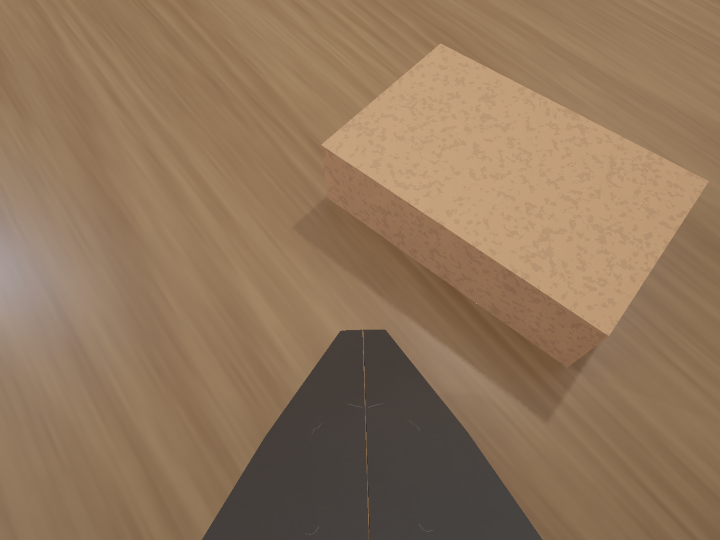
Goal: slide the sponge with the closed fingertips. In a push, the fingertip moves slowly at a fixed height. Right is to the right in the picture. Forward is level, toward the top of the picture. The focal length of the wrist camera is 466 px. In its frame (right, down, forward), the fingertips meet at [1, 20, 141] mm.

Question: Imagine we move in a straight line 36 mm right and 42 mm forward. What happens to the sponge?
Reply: It slides along with almost no turn.

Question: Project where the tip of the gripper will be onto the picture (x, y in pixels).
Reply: [468, 220]
